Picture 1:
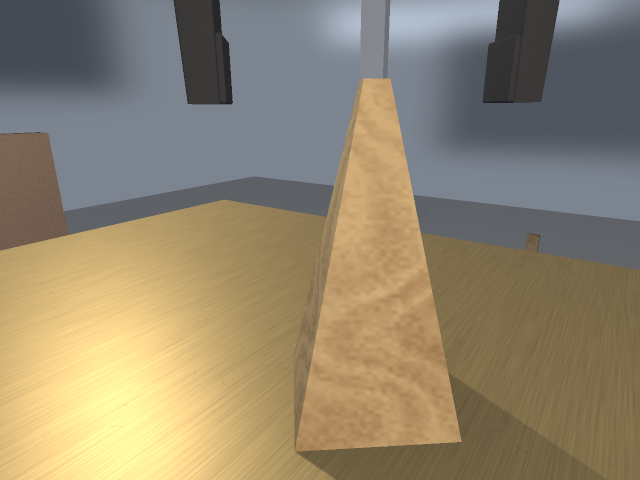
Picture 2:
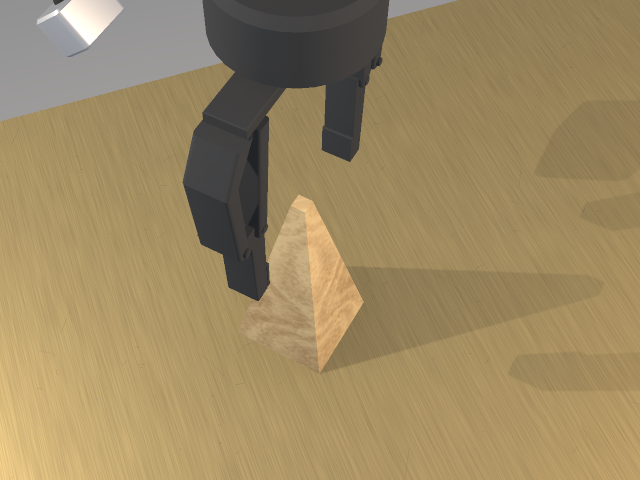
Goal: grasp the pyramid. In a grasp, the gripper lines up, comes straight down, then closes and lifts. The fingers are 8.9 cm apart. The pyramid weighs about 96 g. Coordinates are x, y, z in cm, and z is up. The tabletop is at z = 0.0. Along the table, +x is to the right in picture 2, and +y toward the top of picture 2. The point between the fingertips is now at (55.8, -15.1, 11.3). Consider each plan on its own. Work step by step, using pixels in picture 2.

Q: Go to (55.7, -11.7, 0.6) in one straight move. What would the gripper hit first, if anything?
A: Path of the gripper's tip: (297, 213) to (297, 267)
Height above the table: 11.3 cm to 0.6 cm
After 9.0 cm, a finger hits the pyramid at (274, 319).
Answer: The pyramid

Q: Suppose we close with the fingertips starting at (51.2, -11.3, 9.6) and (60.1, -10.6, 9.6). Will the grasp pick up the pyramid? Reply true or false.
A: Open fingertips: (217, 177) and (373, 168)
Their height above the table: 9.6 cm
Way in: clear.
Between the pads: nothing. They close 1.8 cm to the side of it.
Answer: false

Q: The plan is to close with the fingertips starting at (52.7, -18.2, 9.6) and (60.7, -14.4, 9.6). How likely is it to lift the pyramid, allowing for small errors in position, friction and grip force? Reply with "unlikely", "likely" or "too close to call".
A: Open fingertips: (236, 281) and (386, 223)
Their height above the table: 9.6 cm
Way in: clear.
The fingers overlap it by 2.2 cm from their tips.
They meet a corner or a slope.
That's too steep for friction to hold.
Answer: unlikely

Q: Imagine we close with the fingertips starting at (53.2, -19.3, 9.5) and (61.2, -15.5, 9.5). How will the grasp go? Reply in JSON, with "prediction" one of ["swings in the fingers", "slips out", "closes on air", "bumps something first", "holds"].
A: Open fingertips: (246, 301) and (397, 241)
Their height above the table: 9.5 cm
Way in: clear.
Between the pads: nothing. They close 0.6 cm to the side of it.
Answer: {"prediction": "closes on air"}

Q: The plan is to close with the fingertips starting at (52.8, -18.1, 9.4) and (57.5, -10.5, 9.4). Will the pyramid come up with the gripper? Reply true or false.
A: Open fingertips: (240, 280) and (328, 168)
Their height above the table: 9.4 cm
Way in: clear.
The fingers overlap it by 2.6 cm from their tips.
Width at the pads: 1.8 cm
Once gripped, the pads press on it about 10° from head-on.
Weight: about 96 g
Center of mass: (301, 288), 0.6 cm horizontally from the middle of where it's gripped
The pads can hold that.
Answer: true

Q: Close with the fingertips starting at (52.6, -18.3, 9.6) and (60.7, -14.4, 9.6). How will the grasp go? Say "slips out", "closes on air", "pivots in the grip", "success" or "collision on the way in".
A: Open fingertips: (236, 281) and (386, 222)
Their height above the table: 9.6 cm
Way in: clear.
The fingers overlap it by 2.0 cm from their tips.
They meet a corner or a slope.
That's too steep for friction to hold.
Answer: slips out
